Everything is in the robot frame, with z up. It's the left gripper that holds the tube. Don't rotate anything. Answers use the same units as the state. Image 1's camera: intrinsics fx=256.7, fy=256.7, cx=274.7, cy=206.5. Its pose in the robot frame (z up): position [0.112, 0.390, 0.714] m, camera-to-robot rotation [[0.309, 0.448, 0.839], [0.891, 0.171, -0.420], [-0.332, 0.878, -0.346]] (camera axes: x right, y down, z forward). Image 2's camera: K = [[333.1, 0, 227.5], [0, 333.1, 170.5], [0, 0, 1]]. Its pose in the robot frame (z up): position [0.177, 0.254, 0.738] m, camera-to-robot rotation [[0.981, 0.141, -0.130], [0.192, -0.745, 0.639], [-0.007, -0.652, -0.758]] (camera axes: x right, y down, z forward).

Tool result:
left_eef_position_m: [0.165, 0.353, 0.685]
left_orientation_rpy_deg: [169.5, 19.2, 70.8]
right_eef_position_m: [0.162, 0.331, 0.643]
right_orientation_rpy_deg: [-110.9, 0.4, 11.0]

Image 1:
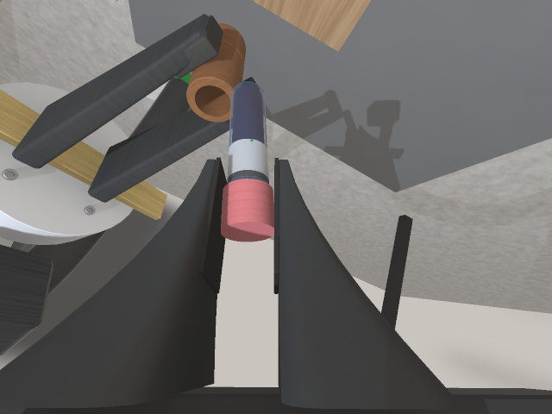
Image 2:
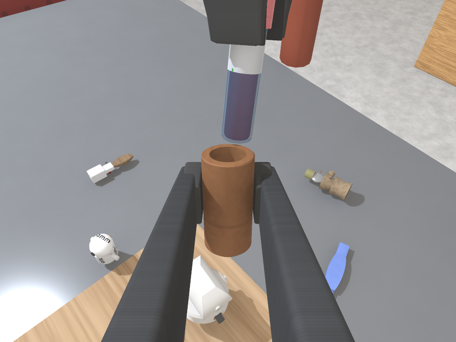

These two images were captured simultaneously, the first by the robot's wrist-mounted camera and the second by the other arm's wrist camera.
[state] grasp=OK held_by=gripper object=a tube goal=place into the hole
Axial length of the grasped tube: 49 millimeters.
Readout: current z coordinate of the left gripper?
0.685

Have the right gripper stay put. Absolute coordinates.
[0.162, 0.331, 0.643]

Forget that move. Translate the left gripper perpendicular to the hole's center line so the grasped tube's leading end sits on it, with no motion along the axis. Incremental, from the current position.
[-0.001, -0.012, 0.005]
